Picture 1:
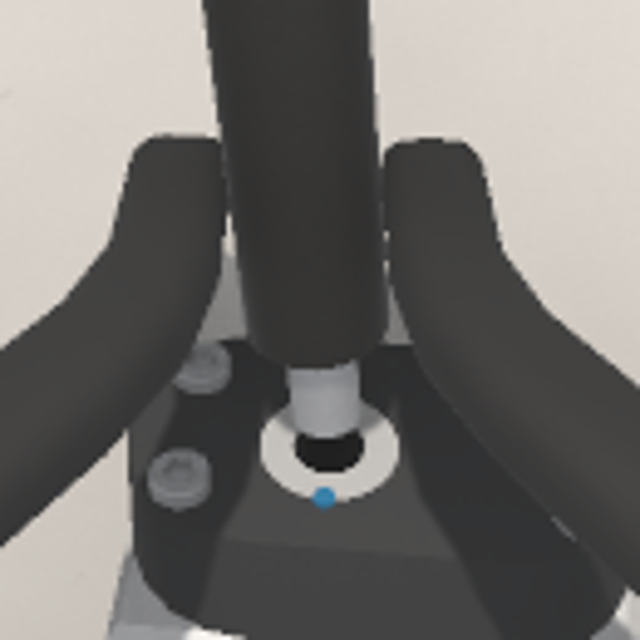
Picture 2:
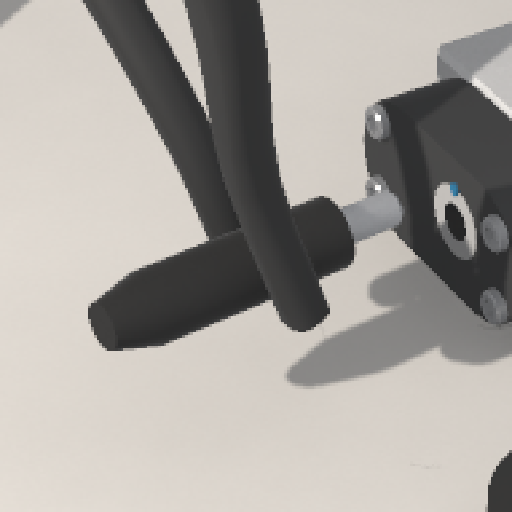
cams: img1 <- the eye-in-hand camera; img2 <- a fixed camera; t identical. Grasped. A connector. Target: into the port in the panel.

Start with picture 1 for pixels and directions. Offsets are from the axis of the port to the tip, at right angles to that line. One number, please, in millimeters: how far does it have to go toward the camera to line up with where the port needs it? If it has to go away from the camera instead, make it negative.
-6 mm

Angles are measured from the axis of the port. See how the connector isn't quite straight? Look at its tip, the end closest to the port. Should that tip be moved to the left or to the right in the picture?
Left

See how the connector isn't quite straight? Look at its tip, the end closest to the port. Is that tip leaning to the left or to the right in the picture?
Right

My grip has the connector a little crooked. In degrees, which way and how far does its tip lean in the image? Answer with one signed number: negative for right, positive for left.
-5°
